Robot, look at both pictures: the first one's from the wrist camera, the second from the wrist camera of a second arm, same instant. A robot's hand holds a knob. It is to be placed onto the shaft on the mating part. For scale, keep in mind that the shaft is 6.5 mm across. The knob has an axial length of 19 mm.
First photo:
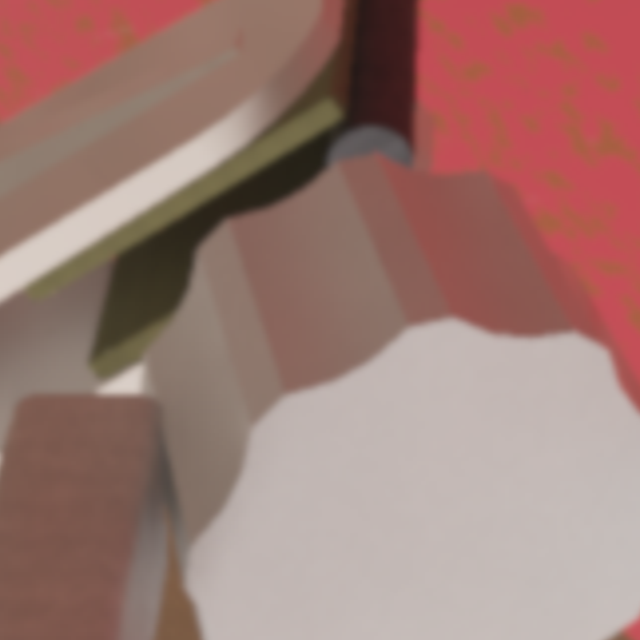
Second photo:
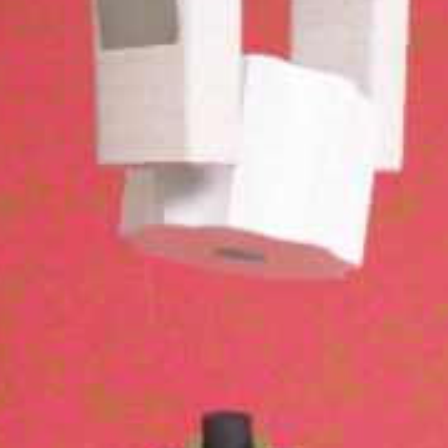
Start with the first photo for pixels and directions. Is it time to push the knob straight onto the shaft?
Not yet. Tilt the knob's rear end 16° left and 2° to the far side, pivoting on its leading end. Move the knob 1 mm left and 1 mm to the near side. Then slide it straight on.
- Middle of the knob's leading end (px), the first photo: (365, 355)
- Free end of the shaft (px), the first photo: (370, 165)
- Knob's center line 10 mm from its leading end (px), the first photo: (402, 450)
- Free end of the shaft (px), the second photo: (227, 416)
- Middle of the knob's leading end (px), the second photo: (239, 255)
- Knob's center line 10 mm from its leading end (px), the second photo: (250, 173)
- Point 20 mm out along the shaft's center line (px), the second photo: (227, 257)
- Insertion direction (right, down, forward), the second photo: [0.00, 0.96, 0.28]
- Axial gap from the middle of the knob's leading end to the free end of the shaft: 20 mm
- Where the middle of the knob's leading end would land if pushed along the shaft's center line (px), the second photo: (238, 416)
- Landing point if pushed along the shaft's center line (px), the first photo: (376, 183)
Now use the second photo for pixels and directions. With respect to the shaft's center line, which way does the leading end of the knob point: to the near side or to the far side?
Near side
